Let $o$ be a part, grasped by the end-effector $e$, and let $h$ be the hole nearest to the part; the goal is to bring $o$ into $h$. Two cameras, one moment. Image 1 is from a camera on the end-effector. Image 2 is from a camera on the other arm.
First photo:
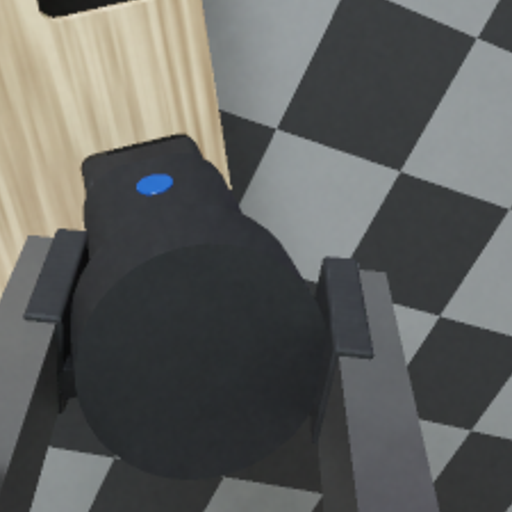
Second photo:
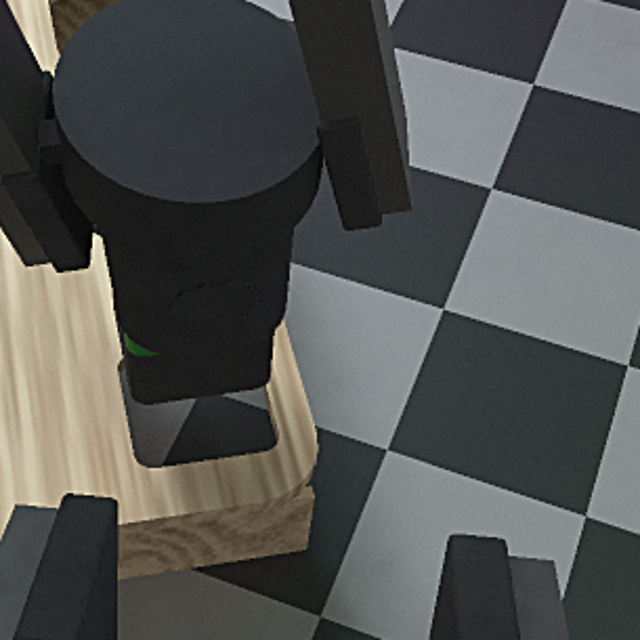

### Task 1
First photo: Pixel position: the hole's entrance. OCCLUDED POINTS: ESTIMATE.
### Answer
(146, 194)
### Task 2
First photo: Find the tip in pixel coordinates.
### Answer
(147, 196)
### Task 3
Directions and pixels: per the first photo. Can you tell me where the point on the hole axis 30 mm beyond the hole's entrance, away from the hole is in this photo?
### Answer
(163, 247)
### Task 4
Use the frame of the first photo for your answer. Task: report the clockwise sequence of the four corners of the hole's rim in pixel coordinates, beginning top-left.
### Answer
(77, 157), (192, 130), (209, 228), (103, 255)
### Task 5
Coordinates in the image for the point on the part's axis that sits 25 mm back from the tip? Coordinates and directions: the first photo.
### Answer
(162, 243)
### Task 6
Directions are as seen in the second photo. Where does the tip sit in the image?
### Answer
(190, 345)
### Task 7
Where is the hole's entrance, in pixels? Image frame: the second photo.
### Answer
(197, 401)
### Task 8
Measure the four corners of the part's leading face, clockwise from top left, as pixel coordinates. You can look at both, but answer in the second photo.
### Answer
(115, 304), (242, 287), (269, 387), (135, 407)
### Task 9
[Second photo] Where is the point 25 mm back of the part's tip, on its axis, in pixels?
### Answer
(190, 269)
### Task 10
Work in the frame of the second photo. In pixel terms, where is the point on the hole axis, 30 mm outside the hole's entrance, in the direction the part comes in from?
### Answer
(197, 316)
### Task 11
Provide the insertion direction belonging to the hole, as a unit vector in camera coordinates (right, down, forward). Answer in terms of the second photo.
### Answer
[-0.01, 0.57, 0.82]
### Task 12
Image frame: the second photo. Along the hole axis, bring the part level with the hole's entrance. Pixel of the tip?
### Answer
(190, 380)
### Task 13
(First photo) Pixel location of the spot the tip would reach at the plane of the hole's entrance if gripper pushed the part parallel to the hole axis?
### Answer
(140, 176)
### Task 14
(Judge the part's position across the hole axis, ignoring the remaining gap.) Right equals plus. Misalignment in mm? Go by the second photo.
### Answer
-1.5 mm
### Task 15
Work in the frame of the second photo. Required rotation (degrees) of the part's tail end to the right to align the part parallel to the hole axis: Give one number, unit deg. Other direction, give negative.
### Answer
0
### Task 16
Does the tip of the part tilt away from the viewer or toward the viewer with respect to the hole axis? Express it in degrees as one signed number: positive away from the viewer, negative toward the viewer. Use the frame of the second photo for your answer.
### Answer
0
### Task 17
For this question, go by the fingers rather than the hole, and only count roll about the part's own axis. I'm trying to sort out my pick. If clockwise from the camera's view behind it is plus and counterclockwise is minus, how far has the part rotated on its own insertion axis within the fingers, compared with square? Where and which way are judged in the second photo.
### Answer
-14°
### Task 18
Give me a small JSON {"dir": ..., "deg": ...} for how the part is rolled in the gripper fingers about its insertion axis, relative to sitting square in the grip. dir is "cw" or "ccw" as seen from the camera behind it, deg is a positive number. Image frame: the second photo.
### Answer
{"dir": "ccw", "deg": 14}
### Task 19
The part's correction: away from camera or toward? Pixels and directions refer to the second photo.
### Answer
Toward the camera.
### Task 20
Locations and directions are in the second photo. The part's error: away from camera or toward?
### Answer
Away from the camera.
